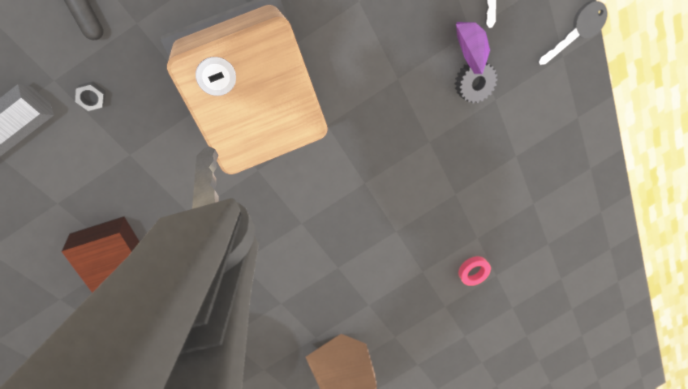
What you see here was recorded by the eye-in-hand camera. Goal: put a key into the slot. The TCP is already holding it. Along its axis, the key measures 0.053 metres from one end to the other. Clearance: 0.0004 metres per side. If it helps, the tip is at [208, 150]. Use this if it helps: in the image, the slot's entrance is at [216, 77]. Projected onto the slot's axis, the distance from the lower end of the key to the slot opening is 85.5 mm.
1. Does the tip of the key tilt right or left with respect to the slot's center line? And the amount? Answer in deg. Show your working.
Tip at [208, 150]
20 mm back along its center line: [206, 187]
If it were straight, that would be at [208, 181]
The difference has a component of 1.7 px left
At about 3.92 px/mm, that's 1.7 / 3.92 = 0.4 mm
Its rear end leans asin(0.4 / 20) = 1° that way, so its tip points right
=> Right, 1°
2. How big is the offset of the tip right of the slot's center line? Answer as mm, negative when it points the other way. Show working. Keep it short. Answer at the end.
Tip at [208, 150], slot at [216, 77]
Gap along the axis ≈ 85.5 mm
Pushed straight in, it lands at [207, 73]
Its miss has a component of 8.0 px left
Scale that way ≈ 2.25 px/mm
Offset = 8.0 / 2.25 = 3.6 mm
=> -3.6
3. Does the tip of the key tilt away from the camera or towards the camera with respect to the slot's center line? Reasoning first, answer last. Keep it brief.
Tip at [208, 150]
20 mm back along its center line: [206, 187]
If it were straight, that would be at [208, 181]
The difference has a component of 5.8 px away from the camera
At about 3.3 px/mm, that's 5.8 / 3.3 = 1.8 mm
Its rear end leans asin(1.8 / 20) = 5° that way, so its tip points towards the camera
=> Towards
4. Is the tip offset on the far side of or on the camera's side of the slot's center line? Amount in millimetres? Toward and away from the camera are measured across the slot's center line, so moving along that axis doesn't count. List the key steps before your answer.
Tip at [208, 150], slot at [216, 77]
Gap along the axis ≈ 85.5 mm
Pushed straight in, it lands at [207, 73]
Its miss has a component of 3.3 px towards the camera
Scale that way ≈ 2.15 px/mm
Offset = 3.3 / 2.15 = 1.5 mm
=> Camera's side, 1.5 mm
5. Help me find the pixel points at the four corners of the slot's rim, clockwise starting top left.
[207, 76], [221, 71], [224, 77], [210, 83]
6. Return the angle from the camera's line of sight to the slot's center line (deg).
16°
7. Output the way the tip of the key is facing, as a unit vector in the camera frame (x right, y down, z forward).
[-0.22, -0.57, 0.79]
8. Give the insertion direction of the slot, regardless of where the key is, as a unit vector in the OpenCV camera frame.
[-0.25, -0.50, 0.83]
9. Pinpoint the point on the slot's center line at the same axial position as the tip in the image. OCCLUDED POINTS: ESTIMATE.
[220, 155]
